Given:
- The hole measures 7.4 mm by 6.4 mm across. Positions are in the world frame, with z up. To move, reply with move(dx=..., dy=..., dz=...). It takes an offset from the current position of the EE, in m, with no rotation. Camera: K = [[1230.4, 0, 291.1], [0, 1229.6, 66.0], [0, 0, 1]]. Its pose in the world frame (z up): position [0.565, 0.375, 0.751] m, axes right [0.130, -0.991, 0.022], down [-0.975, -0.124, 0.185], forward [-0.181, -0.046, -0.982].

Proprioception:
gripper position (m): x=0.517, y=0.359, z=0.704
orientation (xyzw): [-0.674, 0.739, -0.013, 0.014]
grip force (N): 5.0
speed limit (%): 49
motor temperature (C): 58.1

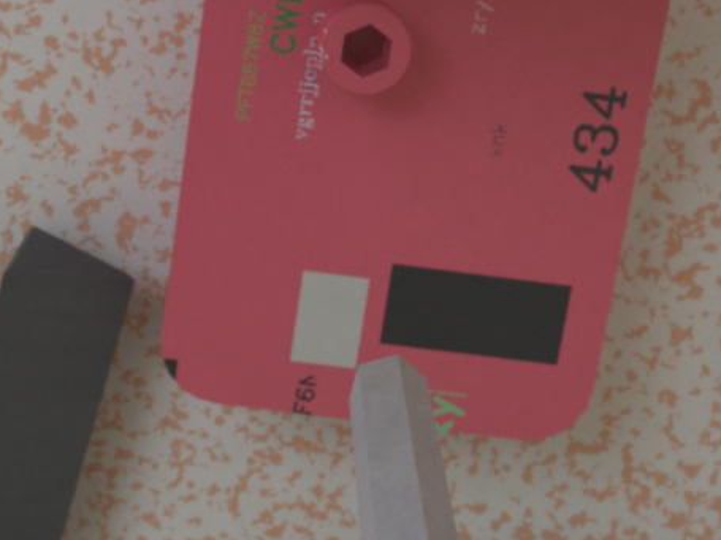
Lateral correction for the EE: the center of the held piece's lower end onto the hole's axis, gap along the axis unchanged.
move(dx=0.018, dy=-0.001, dz=0.000)
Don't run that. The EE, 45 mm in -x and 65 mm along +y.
move(dx=-0.045, dy=0.065, dz=0.000)
